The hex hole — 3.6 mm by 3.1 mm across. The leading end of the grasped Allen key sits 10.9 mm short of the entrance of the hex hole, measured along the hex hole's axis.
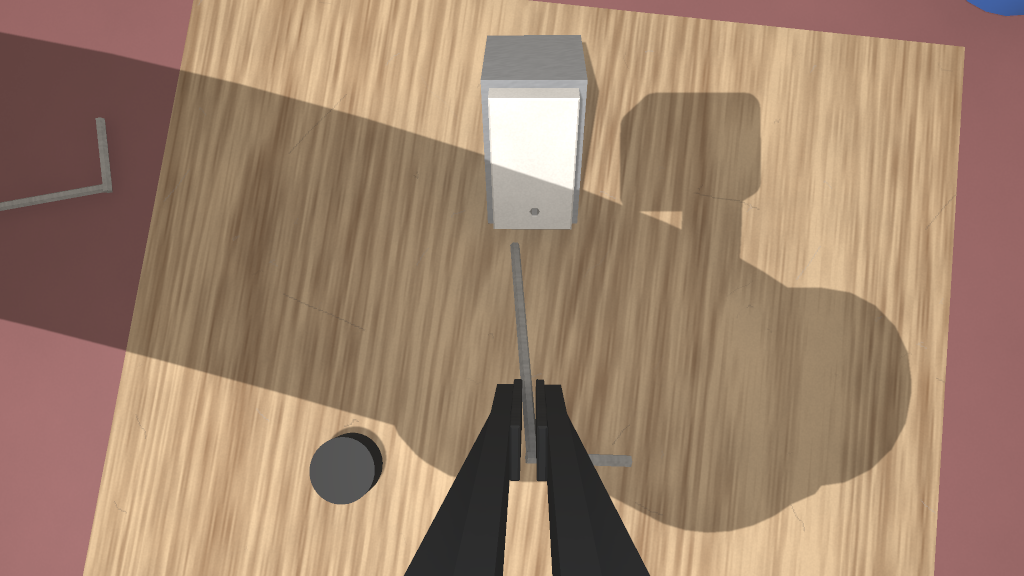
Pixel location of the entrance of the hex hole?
x=534, y=212

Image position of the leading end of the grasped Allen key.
x=514, y=244

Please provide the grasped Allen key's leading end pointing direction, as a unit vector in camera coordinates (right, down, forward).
[-0.06, -0.76, 0.64]

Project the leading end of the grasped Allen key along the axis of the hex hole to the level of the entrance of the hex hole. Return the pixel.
x=515, y=225

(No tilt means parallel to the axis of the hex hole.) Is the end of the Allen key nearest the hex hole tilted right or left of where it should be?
left

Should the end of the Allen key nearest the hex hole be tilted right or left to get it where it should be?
right

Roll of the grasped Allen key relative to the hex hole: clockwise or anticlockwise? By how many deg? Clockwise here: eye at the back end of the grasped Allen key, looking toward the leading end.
Can't tell exactly from this view: somewhere between 24.0° clockwise and 7.0° anticlockwise. I'd look again from closer, or from another side.

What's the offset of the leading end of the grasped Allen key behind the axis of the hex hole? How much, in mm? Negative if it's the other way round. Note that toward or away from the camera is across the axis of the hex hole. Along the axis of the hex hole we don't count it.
+6.1

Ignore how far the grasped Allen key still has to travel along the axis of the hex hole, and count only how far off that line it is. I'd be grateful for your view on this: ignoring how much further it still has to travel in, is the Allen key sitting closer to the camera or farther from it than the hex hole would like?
farther

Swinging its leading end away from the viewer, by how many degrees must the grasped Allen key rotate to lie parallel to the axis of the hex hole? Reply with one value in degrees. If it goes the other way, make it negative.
+7.0
